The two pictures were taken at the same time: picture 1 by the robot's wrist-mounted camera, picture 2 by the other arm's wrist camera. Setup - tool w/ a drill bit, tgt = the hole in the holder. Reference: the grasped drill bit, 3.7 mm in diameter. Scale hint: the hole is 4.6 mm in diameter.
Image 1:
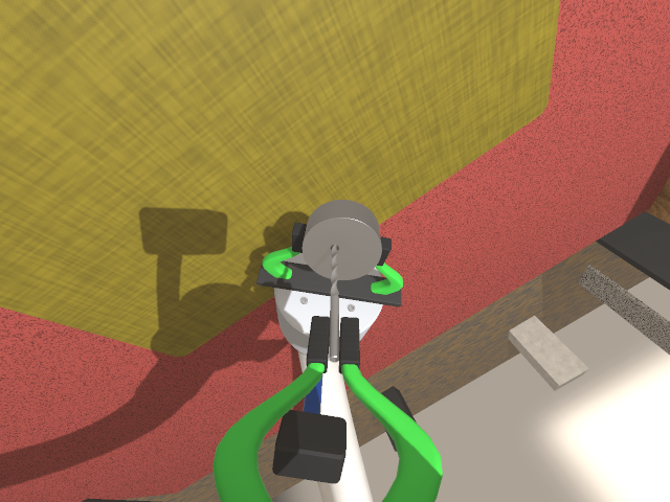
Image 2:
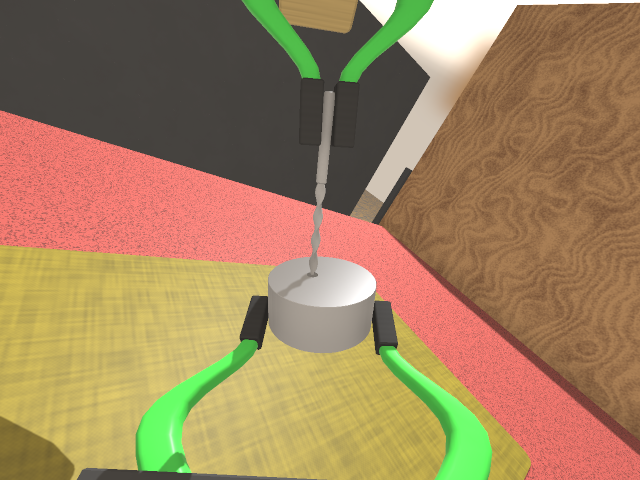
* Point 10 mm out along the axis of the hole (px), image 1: (333, 260)
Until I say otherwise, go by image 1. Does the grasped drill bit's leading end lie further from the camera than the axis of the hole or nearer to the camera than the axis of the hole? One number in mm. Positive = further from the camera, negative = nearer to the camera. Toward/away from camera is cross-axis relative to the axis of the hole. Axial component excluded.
-1.1
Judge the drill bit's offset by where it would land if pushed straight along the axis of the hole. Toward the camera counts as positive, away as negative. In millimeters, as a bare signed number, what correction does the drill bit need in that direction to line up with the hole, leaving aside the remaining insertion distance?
-1.1
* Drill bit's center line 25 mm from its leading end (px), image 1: (334, 280)
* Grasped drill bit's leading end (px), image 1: (334, 246)
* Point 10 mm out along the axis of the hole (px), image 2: (313, 251)
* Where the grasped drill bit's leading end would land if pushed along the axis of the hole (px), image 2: (312, 273)
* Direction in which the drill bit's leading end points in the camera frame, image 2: [-0.10, 0.94, 0.34]
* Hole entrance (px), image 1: (334, 248)
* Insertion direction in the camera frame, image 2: [-0.06, 0.94, 0.34]
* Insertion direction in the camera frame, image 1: [0.03, -0.62, 0.78]
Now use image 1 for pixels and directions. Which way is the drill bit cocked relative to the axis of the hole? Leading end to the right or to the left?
Left
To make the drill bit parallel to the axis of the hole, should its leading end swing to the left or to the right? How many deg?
2° right
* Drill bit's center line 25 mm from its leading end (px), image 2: (318, 212)
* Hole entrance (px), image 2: (312, 274)
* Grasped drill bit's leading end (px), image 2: (312, 272)
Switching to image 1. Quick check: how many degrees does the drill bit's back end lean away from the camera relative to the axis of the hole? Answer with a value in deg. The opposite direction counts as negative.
0
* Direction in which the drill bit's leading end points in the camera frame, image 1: [-0.01, -0.63, 0.78]
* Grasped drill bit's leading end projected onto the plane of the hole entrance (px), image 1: (334, 246)
